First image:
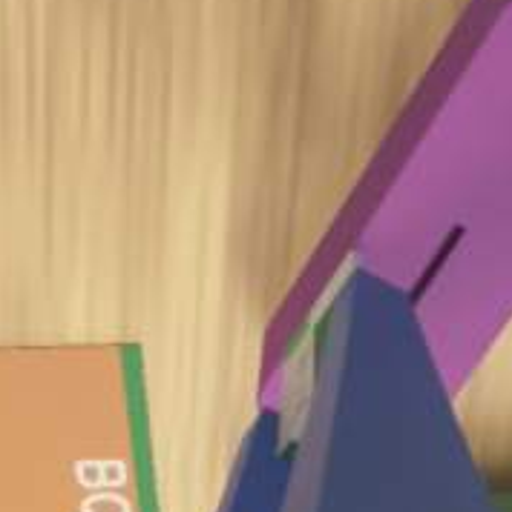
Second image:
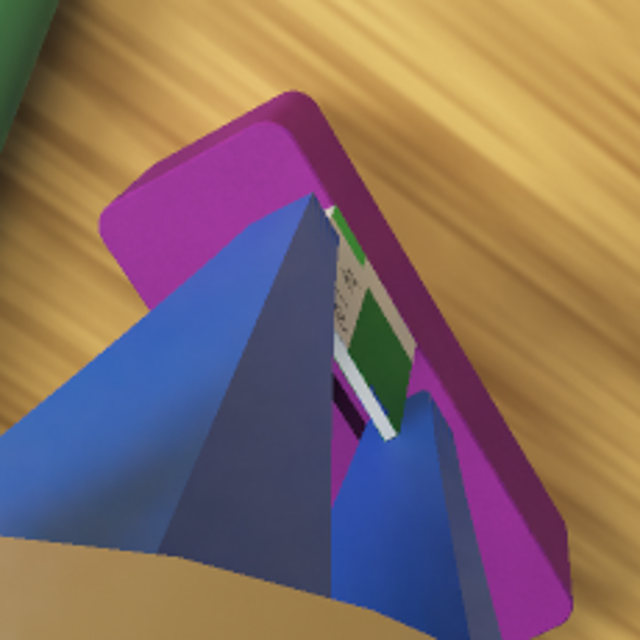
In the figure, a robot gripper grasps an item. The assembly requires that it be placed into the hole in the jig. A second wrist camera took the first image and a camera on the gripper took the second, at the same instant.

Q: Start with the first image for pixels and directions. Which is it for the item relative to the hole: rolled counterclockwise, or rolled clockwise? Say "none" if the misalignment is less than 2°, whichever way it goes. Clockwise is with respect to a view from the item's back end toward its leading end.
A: none
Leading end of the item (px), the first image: [322, 302]
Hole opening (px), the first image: [425, 279]
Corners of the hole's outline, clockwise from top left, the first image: [455, 223], [467, 229], [397, 333], [385, 328]
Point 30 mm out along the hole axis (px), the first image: [441, 370]
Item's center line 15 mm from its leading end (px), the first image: [322, 346]
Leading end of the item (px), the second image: [370, 277]
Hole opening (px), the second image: [335, 390]
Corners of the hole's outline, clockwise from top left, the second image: [286, 327], [300, 320], [382, 451], [369, 457]
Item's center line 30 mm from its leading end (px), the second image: [346, 355]
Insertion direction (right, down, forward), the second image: [0.01, -0.34, 0.94]
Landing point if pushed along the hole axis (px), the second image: [370, 277]
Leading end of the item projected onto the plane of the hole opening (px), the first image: [322, 302]
